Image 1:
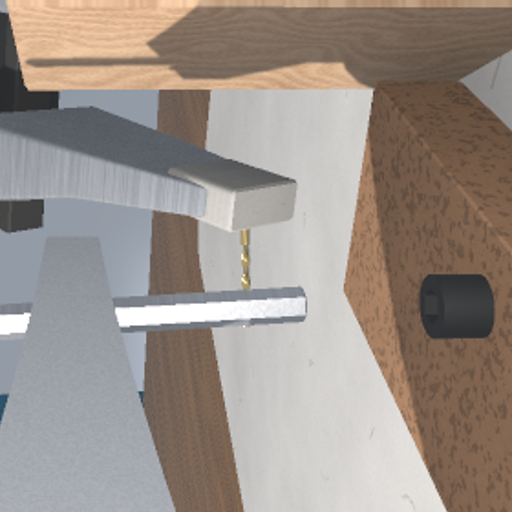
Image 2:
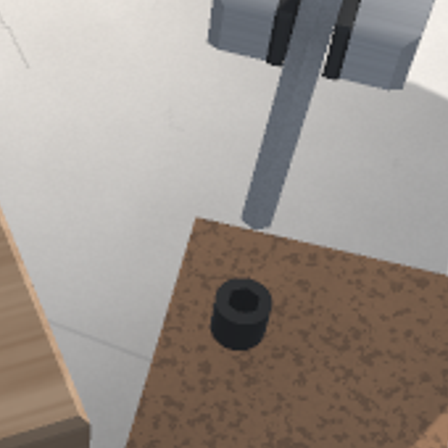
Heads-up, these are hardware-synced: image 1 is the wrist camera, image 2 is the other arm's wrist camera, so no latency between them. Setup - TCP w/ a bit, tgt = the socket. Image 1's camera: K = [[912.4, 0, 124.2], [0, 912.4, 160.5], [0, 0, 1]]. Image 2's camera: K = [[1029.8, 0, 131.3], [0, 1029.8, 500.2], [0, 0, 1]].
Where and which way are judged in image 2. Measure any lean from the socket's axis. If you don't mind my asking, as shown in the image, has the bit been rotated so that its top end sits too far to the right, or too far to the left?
Its top end sits 3° too far to the right.
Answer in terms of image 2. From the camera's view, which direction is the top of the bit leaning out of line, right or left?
Right
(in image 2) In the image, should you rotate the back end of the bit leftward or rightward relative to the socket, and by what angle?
Leftward, 3°
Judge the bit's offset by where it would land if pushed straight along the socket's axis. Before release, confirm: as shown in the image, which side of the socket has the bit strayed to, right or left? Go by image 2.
Left
